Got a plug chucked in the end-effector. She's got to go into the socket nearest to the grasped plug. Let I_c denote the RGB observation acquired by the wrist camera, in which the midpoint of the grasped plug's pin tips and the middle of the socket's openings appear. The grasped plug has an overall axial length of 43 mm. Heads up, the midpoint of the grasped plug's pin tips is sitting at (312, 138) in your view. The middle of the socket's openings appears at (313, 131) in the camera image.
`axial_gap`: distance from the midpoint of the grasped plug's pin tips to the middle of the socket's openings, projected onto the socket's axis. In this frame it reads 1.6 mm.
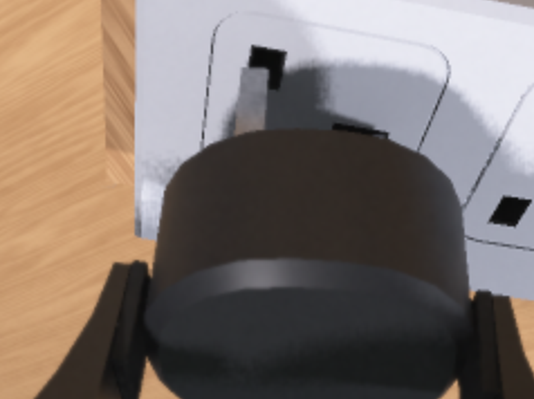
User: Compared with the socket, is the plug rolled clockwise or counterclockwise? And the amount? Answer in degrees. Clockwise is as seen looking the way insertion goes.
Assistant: Counterclockwise, 7°

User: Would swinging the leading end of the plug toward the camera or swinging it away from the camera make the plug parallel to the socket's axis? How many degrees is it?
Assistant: 0°
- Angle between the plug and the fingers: 2°
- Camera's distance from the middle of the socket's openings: 13.8 cm
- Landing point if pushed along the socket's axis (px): (313, 131)
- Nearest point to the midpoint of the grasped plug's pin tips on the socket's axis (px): (312, 138)
